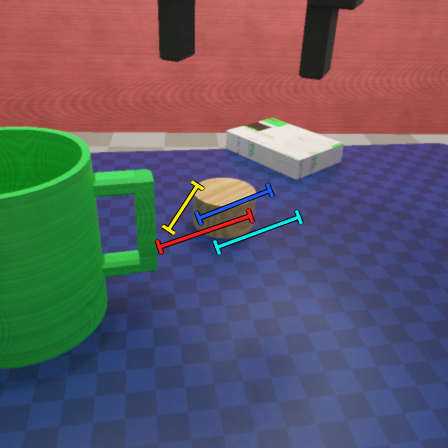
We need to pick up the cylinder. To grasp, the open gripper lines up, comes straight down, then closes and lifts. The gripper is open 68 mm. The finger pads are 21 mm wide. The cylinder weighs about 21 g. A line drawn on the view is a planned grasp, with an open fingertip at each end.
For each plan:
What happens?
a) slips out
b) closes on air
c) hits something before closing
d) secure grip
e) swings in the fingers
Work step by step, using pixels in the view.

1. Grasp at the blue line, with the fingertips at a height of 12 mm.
Open fingertips: (198, 218) and (269, 190)
Way in: clear.
The fingers overlap it by 12 mm from their tips.
Width at the pads: 42 mm
Once gripped, the pads press on it head-on.
Weight: about 21 g
Center of mass: (224, 207), 1 mm horizontally from the middle of where it's gripped
The pads can hold that.
Answer: d
